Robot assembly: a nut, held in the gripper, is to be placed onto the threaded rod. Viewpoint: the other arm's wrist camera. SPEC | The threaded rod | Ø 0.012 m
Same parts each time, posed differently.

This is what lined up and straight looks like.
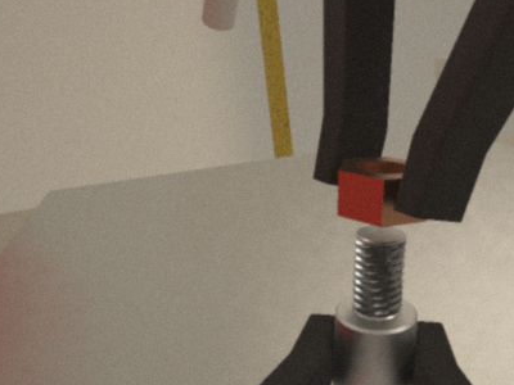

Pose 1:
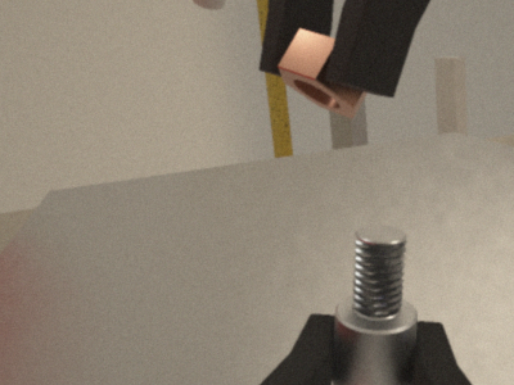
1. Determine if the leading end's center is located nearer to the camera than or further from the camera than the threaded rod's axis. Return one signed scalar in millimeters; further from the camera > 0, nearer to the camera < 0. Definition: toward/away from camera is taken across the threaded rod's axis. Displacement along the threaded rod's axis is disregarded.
+10.5

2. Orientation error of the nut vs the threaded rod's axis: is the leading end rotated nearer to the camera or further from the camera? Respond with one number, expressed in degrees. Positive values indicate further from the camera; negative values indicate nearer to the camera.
-22
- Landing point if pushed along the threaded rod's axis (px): (313, 215)

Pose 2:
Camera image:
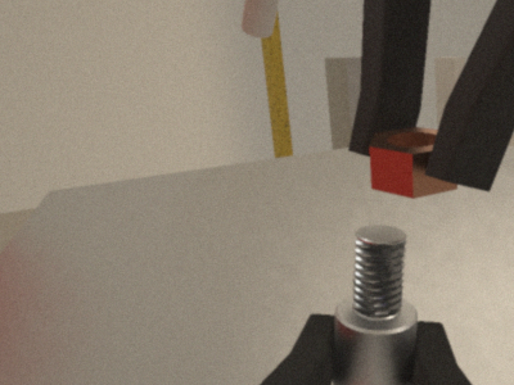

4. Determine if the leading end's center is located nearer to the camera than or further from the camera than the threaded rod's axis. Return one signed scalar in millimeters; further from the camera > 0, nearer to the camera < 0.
+7.3

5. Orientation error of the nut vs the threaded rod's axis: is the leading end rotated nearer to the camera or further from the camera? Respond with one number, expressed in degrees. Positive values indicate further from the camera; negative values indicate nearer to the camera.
+6
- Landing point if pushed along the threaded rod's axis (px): (411, 224)

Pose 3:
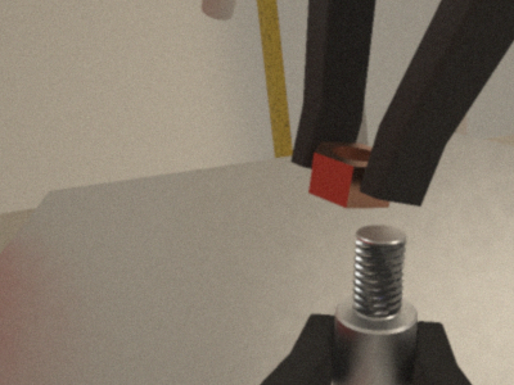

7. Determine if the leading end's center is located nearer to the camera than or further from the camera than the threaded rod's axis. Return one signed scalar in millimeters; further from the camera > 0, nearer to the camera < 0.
+11.8

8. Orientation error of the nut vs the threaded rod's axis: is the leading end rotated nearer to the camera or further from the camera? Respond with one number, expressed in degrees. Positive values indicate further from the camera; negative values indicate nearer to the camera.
+3
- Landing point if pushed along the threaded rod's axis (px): (349, 214)

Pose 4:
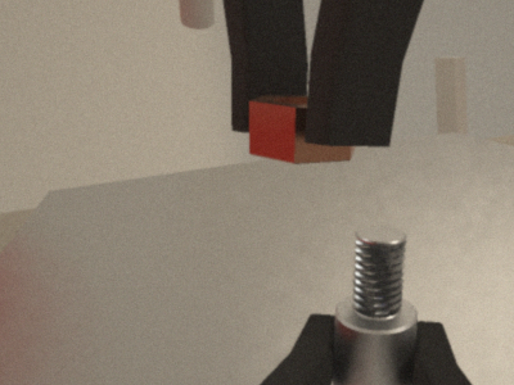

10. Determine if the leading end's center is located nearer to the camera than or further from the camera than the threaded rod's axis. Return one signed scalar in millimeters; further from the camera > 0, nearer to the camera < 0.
-8.9

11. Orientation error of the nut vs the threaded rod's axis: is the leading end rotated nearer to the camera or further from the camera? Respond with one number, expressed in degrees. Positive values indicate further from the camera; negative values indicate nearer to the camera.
0
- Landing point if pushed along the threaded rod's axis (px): (302, 245)

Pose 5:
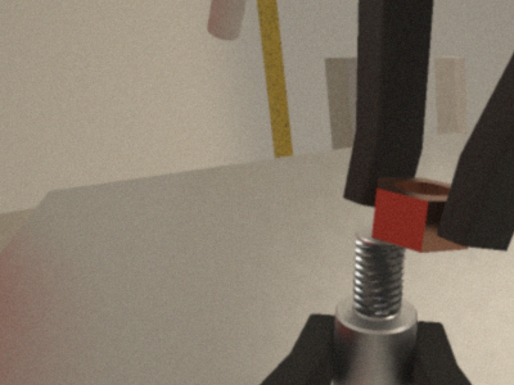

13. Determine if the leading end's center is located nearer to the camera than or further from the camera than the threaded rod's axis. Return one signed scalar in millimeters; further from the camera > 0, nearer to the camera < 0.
-8.6

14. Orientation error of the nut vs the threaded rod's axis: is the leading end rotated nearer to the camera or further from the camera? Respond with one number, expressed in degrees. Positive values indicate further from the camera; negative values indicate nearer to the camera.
-3
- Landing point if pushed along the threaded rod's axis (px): (417, 250)

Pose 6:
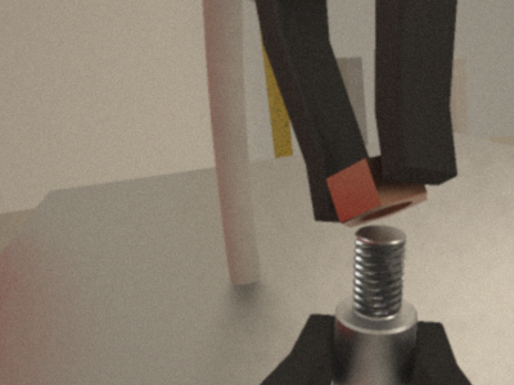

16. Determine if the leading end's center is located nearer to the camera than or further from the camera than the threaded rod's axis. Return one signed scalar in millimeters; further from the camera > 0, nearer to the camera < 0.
-2.4

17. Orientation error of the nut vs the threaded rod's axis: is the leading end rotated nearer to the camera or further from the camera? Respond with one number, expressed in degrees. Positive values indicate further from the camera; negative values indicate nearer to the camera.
-26
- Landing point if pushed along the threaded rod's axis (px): (384, 237)

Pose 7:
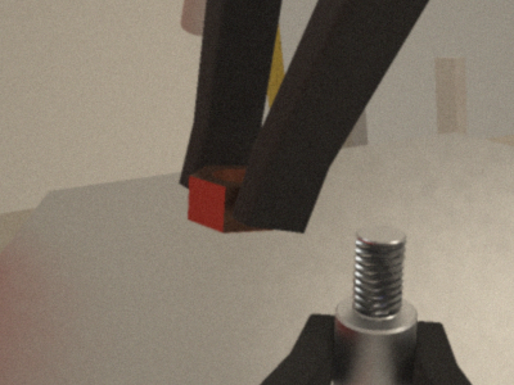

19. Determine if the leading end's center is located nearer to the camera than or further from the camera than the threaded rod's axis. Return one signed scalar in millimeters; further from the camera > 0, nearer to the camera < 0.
+6.2

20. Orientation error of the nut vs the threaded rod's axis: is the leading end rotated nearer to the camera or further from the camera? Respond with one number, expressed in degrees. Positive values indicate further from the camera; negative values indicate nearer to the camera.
-1
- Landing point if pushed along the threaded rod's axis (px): (238, 222)
